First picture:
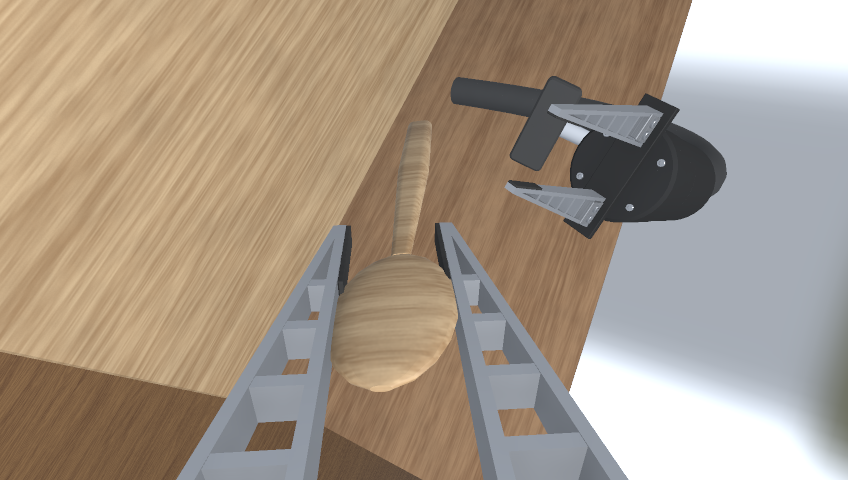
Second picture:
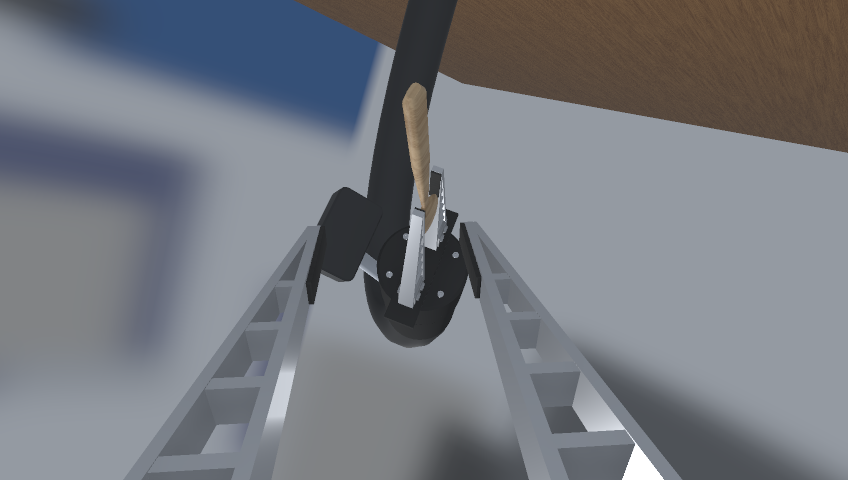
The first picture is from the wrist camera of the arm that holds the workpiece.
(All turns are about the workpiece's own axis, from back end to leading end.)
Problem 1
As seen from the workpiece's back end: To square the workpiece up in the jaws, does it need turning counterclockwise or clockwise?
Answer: clockwise

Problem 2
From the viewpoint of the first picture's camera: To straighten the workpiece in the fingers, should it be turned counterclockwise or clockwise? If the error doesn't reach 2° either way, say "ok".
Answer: clockwise

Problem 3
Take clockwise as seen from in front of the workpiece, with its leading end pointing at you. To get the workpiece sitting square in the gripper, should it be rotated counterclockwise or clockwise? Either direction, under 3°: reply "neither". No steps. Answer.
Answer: counterclockwise

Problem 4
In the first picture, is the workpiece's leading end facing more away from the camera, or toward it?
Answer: away
